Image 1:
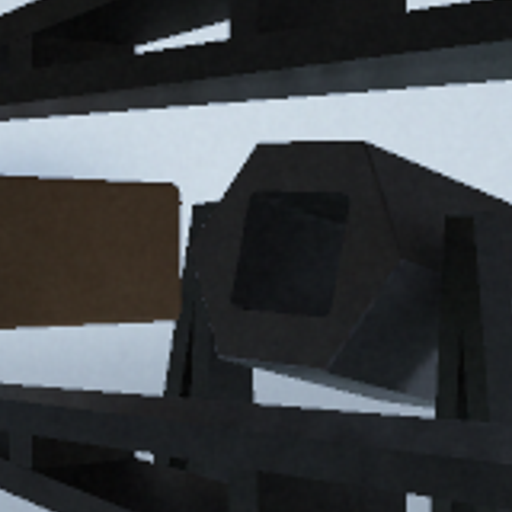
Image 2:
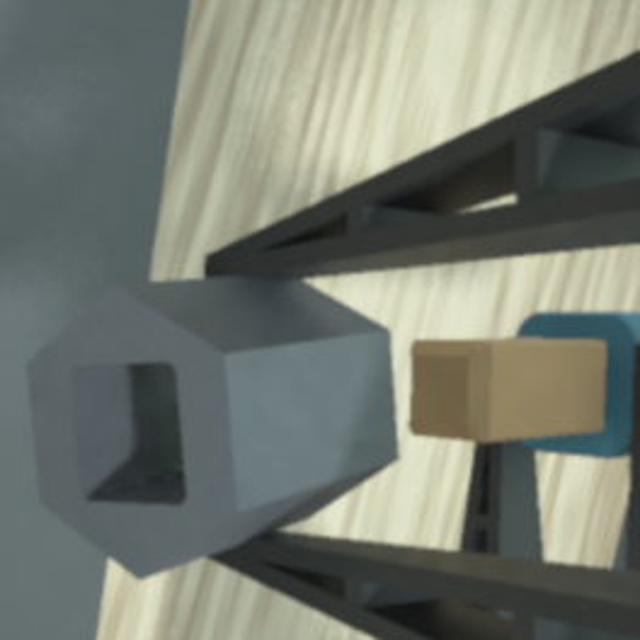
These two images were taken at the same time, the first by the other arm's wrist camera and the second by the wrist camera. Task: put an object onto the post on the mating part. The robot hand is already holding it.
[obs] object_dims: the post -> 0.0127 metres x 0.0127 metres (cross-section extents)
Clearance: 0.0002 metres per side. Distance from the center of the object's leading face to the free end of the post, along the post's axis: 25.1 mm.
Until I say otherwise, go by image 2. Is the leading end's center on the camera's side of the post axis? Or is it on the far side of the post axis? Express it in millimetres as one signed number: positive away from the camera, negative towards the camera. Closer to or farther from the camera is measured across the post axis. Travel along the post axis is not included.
0.0
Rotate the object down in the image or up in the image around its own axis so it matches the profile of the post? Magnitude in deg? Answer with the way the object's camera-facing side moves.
down, 3°
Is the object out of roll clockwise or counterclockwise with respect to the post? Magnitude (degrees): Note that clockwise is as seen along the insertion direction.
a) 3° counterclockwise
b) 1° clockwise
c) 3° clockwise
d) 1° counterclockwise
a
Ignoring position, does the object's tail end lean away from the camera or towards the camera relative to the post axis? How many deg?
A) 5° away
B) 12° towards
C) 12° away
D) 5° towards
B
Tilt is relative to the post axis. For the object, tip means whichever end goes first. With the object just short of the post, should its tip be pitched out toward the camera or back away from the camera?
Out toward the camera
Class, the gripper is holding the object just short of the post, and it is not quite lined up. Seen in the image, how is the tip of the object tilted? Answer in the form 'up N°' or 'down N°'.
up 5°
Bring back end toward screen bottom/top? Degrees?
Toward screen top, 5°
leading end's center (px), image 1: (288, 252)
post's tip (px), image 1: (138, 252)
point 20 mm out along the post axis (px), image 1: (260, 252)
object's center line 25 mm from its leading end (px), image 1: (422, 297)
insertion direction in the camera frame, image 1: [-0.74, 0.00, -0.67]
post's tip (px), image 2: (439, 390)
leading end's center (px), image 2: (300, 396)
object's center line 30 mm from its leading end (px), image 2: (129, 433)
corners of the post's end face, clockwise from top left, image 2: (408, 347), (475, 349), (472, 434), (406, 428)
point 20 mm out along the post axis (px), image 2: (331, 395)
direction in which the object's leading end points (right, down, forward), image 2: [0.59, -0.12, 0.80]
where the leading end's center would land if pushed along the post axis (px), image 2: (439, 390)
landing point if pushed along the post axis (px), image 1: (138, 252)
